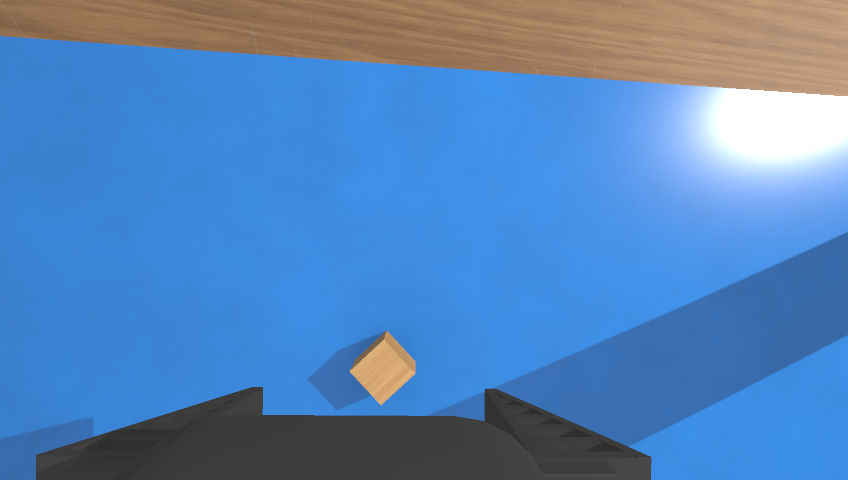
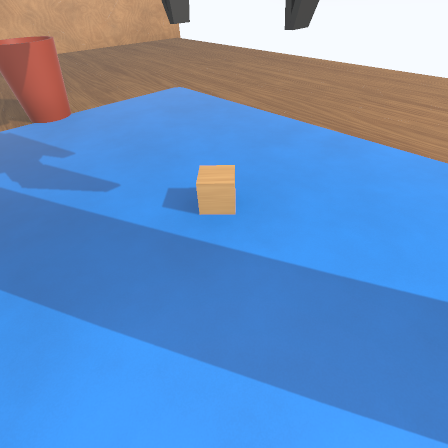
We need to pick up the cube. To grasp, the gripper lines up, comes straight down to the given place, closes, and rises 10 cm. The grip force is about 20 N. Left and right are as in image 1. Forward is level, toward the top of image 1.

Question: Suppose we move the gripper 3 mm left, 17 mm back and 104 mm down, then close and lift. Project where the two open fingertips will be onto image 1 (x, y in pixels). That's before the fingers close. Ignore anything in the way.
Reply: (318, 367) and (453, 368)

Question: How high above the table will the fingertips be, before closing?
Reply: 7 mm

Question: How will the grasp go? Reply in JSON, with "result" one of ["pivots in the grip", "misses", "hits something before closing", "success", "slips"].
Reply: {"result": "success"}
